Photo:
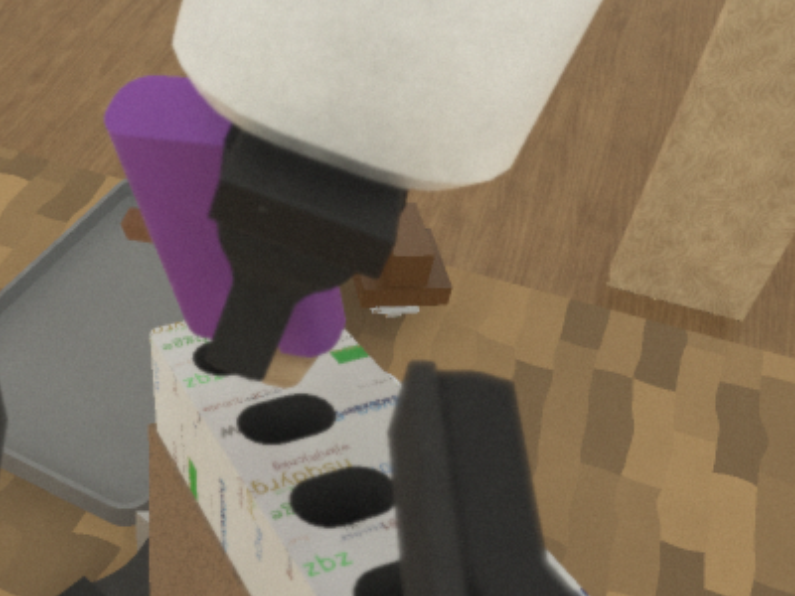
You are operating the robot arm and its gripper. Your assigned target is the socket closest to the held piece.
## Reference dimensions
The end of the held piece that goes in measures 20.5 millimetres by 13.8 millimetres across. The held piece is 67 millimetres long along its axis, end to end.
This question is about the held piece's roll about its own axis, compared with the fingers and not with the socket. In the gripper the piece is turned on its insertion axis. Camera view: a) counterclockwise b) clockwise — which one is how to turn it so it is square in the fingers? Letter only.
a
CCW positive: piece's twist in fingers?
-14°
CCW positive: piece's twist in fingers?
-14°
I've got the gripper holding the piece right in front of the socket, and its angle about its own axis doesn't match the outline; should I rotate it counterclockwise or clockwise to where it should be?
Rotate it 47° counterclockwise.
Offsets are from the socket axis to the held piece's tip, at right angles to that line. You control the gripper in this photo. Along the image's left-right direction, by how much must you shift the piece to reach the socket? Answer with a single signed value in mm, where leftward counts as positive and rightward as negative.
-1.5 mm
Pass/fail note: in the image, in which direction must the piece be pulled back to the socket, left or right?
Right
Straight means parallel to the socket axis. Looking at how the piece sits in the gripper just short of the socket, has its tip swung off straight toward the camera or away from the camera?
Its tip has swung 18° away from the camera.
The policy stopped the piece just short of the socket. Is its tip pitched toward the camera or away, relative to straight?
Its tip is pitched away from the camera.
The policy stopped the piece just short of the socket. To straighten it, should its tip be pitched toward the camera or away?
Its tip should be pitched toward the camera.
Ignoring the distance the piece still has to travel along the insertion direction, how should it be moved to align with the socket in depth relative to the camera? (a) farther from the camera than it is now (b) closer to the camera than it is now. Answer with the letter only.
b
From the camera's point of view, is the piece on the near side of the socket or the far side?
The far side.
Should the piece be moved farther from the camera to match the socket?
No
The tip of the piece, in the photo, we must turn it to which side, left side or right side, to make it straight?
left
